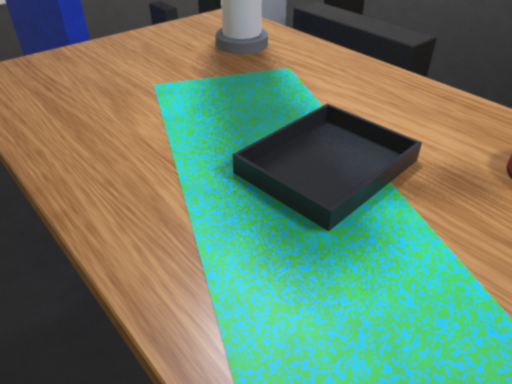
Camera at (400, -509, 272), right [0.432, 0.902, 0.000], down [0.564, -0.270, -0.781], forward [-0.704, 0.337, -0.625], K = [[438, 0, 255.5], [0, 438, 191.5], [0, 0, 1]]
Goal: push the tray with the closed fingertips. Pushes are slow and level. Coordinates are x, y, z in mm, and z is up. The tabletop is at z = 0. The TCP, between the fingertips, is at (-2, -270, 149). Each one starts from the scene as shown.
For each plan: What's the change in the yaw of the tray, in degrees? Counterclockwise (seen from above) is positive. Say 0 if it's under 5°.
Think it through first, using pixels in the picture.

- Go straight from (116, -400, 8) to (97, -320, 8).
Center of mass: (327, 161)
Path: (229, 210) to (295, 176)
The line of the push goes through the center of mass.
That leaves almost no lever to turn it.
Answer: 0

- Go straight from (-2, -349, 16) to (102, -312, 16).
Center of mass: (327, 161)
Path: (229, 130) to (305, 171)
Looking along the push, its line passes 40 mm right of the center of mass.
Pushing on the right turns it counterclockwise.
Answer: 29

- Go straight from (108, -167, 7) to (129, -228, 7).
Center of mass: (327, 161)
Path: (419, 146) to (388, 170)
Looking along the push, its line passes 55 mm left of the center of mass.
Pushing on the left turns it clockwise.
Answer: -19
